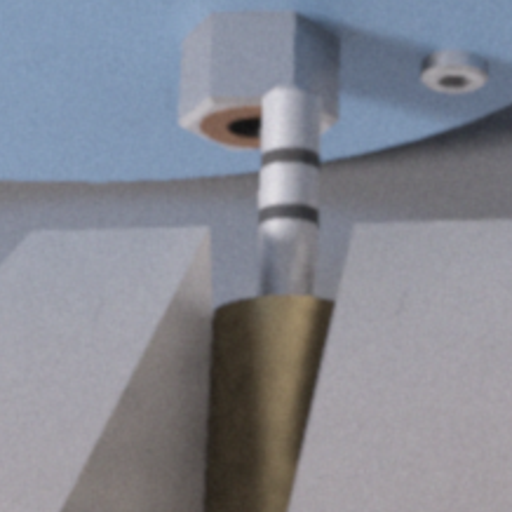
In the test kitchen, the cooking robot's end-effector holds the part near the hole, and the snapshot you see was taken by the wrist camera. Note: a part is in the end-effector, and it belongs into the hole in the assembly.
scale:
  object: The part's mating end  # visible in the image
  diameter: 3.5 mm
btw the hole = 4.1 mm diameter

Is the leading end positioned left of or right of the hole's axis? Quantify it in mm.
right, 2.0 mm

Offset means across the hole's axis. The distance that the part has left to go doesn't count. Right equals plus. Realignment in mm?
-2.0 mm

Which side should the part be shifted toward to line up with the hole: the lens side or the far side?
the far side

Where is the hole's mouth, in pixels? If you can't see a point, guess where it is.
[258, 127]

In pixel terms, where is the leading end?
[293, 92]

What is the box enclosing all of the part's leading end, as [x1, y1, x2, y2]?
[272, 84, 313, 99]

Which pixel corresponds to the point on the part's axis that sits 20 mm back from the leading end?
[282, 416]

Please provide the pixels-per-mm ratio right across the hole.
16.0

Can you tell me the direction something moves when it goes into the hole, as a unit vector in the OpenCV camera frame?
[-0.05, -0.93, 0.37]

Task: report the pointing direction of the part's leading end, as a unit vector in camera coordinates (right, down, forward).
[-0.04, -0.93, 0.37]

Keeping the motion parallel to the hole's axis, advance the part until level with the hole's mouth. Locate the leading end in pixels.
[293, 89]
